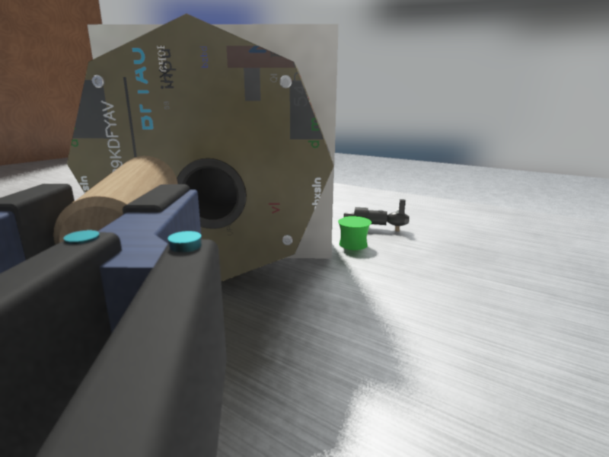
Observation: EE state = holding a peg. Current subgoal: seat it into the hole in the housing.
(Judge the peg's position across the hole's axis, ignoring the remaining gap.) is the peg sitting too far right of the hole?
no
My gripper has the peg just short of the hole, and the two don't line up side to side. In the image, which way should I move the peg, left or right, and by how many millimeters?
Right, 14.0 mm
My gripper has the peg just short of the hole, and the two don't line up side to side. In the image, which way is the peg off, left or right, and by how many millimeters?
Left, 14.0 mm
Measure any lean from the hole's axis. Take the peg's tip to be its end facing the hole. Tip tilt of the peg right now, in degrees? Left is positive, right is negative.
+12°
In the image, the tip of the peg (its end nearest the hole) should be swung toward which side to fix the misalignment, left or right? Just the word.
right
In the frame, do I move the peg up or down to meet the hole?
down
